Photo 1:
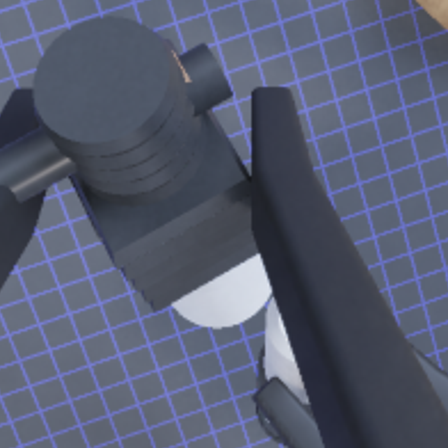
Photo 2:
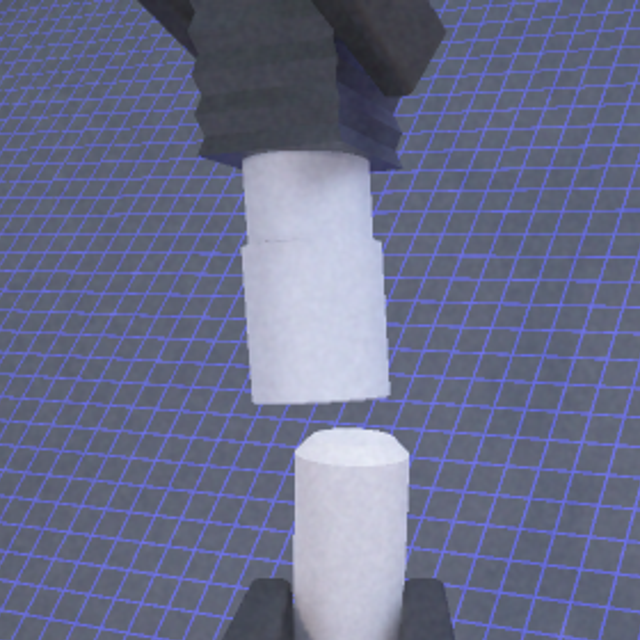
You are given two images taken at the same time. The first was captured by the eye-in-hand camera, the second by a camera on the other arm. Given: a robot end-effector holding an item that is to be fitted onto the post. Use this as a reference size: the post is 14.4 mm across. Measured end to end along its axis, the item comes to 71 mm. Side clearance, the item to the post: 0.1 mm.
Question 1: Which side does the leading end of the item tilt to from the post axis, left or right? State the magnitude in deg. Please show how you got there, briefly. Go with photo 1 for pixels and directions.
Leading end at [219, 270]
50 mm back along its center line: [146, 151]
If it were straight, that would be at [208, 161]
The difference has a component of 63.1 px left
At about 8.04 px/mm, that's 63.1 / 8.04 = 7.8 mm
Its tail end leans asin(7.8 / 50) = 9° that way, so its leading end points right
Answer: Right, 9°
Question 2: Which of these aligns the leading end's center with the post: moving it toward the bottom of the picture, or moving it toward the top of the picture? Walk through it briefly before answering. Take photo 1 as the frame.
Leading end at [219, 270], post at [310, 317]
Gap along the axis ≈ 1.6 mm
Pushed straight on, it lands at [220, 273]
Its miss has a component of 44.8 px toward the top of the picture
Scale that way ≈ 6.11 px/mm
Offset = 44.8 / 6.11 = 7.3 mm
Answer: Down
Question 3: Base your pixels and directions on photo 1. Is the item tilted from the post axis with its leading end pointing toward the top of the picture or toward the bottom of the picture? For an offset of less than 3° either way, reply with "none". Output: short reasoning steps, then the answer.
Leading end at [219, 270]
50 mm back along its center line: [146, 151]
If it were straight, that would be at [208, 161]
The difference has a component of 11.8 px toward the top of the picture
At about 7.56 px/mm, that's 11.8 / 7.56 = 1.6 mm
Its tail end leans asin(1.6 / 50) = 2° that way, so its leading end points toward the bottom of the picture
Answer: none
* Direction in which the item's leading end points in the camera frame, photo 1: [0.18, 0.47, 0.87]
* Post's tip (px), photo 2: [352, 437]
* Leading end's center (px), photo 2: [321, 400]
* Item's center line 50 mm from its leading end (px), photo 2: [297, 13]
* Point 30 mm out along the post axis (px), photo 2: [358, 185]
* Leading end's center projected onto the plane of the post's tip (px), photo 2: [321, 412]
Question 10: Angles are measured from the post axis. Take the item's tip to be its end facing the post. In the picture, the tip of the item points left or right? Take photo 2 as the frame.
right
